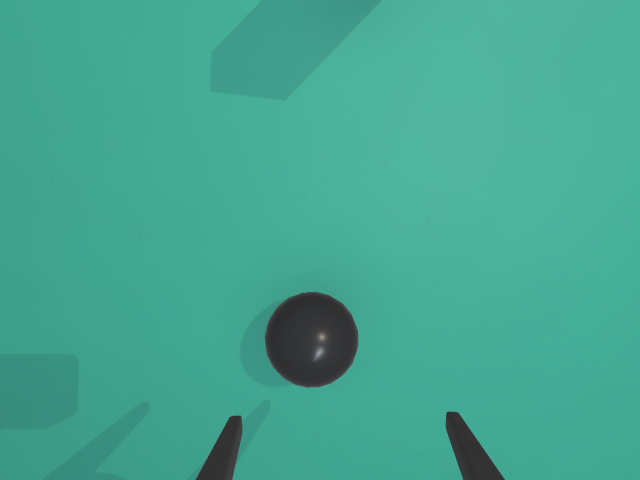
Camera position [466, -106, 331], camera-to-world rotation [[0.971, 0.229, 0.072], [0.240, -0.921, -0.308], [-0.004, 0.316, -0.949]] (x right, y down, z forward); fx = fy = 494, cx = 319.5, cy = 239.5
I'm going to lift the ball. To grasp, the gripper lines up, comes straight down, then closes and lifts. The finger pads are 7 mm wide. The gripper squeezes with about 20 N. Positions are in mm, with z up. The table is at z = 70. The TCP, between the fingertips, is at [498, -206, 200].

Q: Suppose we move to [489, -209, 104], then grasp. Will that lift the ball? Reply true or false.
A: false

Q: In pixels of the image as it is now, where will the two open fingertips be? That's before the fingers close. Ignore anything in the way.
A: [253, 297] and [382, 295]
